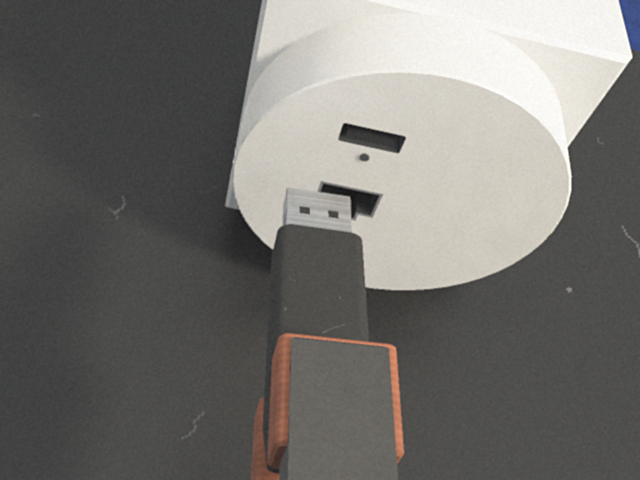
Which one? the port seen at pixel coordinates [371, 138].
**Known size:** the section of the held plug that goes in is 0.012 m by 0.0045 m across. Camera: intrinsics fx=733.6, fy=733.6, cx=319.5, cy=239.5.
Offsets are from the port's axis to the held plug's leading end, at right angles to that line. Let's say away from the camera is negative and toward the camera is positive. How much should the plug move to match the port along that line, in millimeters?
+4.4 mm
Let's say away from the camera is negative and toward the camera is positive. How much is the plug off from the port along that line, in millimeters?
-4.4 mm
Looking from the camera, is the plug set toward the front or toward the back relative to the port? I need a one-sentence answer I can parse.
It is set toward the back.
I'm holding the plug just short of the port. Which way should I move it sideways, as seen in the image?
Right.
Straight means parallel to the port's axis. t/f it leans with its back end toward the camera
true
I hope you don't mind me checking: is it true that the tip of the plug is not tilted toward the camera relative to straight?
Yes
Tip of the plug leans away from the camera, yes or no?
Yes
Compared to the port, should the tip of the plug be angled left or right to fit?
Right.
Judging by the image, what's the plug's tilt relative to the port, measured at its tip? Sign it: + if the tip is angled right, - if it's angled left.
-5°
